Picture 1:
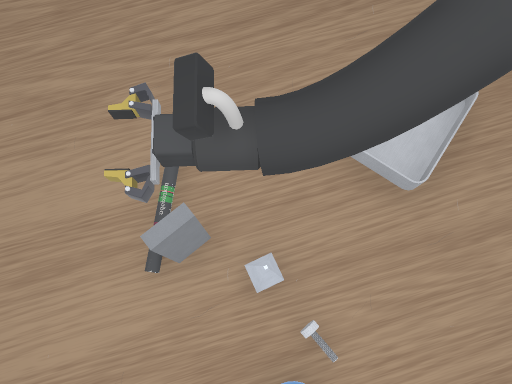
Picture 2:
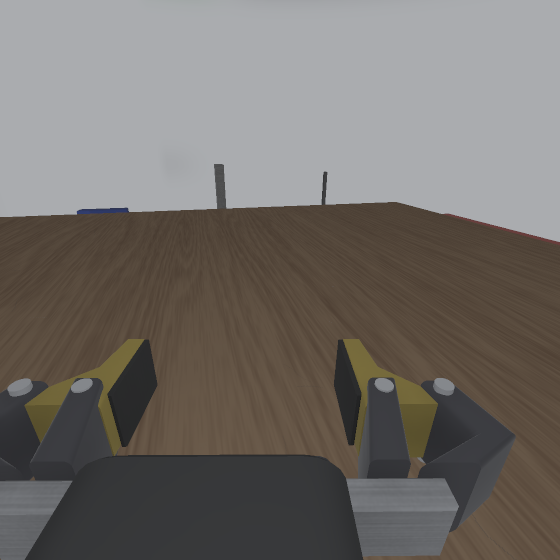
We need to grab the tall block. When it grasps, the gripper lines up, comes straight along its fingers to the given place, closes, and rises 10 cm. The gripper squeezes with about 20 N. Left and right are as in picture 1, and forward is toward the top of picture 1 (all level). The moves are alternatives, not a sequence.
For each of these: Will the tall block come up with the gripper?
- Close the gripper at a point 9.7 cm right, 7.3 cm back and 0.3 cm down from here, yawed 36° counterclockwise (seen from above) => No.
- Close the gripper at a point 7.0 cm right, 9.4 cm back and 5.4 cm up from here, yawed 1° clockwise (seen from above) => Yes.
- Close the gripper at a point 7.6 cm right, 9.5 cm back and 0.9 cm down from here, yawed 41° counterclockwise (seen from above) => Yes.
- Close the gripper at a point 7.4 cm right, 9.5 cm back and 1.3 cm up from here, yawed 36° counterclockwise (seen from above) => Yes.
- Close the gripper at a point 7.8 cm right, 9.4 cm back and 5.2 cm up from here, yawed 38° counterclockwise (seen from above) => Yes.
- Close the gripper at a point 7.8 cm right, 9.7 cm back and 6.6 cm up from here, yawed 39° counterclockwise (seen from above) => No.
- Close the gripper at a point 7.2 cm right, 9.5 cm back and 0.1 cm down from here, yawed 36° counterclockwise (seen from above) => Yes.
